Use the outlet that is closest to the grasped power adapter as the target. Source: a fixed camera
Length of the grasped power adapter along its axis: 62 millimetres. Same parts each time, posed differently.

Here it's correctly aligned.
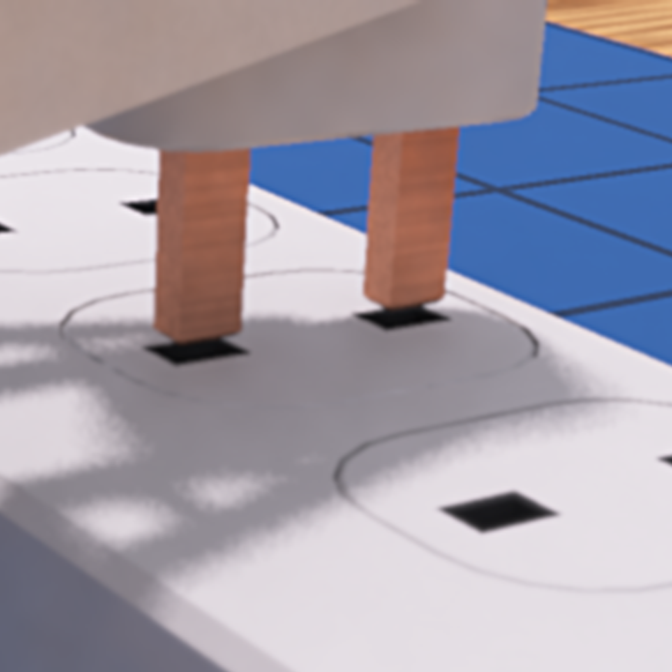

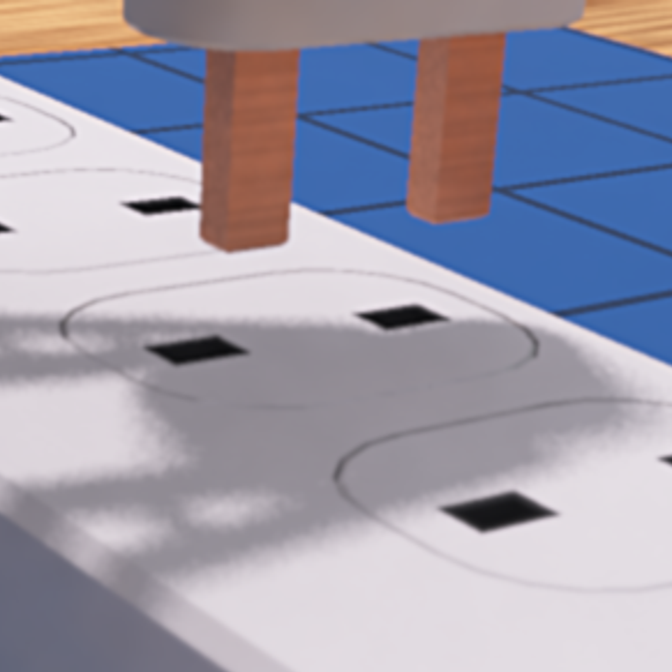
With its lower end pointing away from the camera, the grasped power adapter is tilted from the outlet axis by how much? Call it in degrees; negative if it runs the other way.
0

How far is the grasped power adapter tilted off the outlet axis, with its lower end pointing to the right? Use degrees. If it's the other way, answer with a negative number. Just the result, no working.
0

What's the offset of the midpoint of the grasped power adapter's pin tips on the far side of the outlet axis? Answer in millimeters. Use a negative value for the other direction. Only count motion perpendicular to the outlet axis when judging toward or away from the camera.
-0.3
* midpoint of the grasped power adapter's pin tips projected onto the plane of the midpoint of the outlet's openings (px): [341, 336]
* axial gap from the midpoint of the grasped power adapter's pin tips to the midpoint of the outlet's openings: 9.4 mm
